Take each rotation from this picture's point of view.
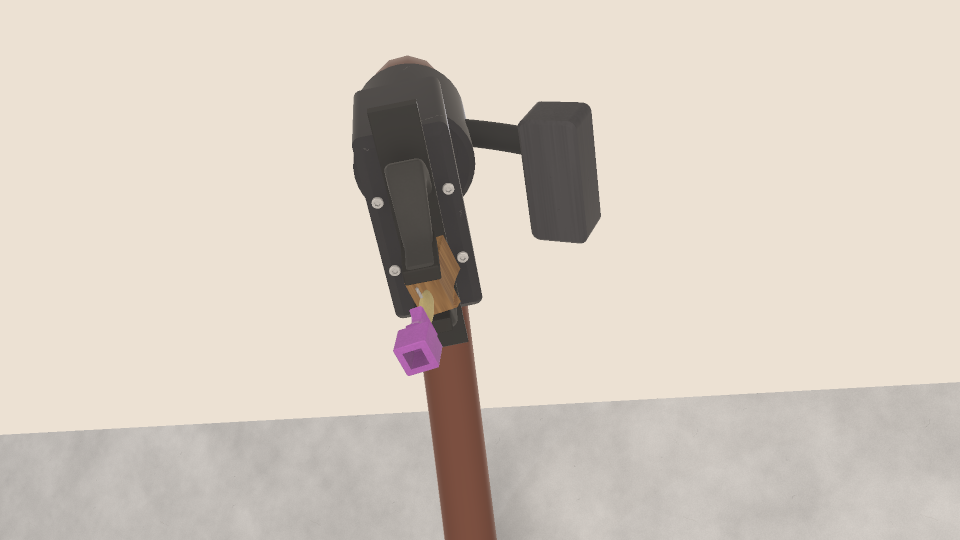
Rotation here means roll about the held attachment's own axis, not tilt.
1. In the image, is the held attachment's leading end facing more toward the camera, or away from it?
toward
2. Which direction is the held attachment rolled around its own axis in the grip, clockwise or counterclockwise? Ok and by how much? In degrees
14° counterclockwise
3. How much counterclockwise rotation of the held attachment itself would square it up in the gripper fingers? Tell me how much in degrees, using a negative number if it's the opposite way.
-14
